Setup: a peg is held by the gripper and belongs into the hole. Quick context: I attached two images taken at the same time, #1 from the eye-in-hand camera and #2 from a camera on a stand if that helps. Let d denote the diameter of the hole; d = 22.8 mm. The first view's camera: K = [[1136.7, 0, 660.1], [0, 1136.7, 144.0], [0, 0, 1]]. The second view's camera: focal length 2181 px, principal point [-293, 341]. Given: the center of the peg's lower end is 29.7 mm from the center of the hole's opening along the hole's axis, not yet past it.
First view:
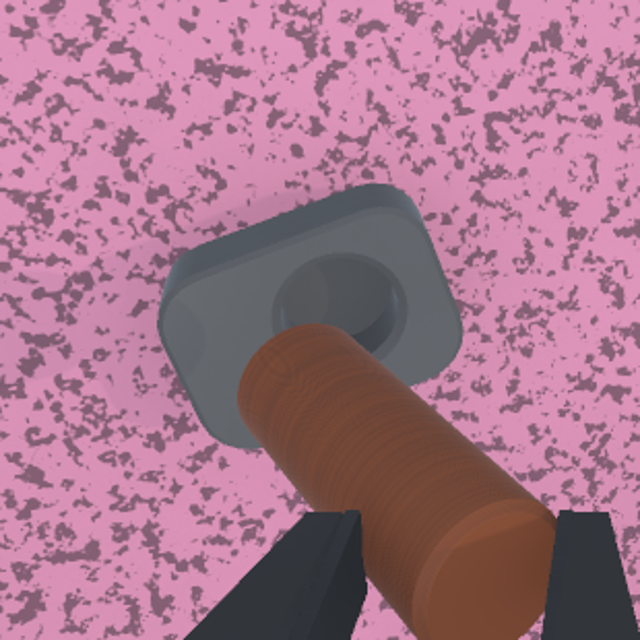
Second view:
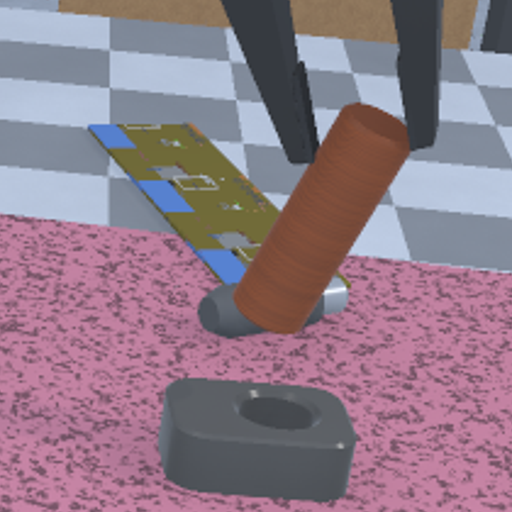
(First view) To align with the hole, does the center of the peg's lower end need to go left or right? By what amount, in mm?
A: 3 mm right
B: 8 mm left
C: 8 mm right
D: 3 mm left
C
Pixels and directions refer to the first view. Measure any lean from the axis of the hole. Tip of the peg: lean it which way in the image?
Right
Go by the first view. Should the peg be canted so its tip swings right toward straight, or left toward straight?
Right
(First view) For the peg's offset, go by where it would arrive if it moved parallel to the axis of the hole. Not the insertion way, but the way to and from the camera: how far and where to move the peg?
1 mm farther from the camera
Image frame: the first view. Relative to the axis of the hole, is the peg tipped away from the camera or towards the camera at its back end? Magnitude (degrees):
Away, 2 deg
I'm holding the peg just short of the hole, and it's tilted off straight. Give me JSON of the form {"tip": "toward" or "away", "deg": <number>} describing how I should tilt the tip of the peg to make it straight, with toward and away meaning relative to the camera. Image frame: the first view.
{"tip": "away", "deg": 2}
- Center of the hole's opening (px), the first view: [340, 315]
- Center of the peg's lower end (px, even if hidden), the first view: [300, 382]
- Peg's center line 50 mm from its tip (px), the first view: [431, 517]
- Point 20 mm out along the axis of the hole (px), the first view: [346, 355]
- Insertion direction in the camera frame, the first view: [-0.32, -0.24, 0.92]
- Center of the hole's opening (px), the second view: [277, 409]
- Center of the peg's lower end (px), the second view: [264, 314]
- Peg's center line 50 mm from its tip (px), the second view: [348, 176]
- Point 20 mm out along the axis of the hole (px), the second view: [288, 349]
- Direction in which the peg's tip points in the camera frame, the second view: [-0.34, 0.78, 0.53]
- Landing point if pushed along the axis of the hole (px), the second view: [249, 402]
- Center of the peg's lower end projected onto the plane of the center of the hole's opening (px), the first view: [296, 317]
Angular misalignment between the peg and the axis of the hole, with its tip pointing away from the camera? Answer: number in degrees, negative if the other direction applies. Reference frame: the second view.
3
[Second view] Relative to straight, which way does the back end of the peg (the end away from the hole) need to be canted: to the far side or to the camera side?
Far side
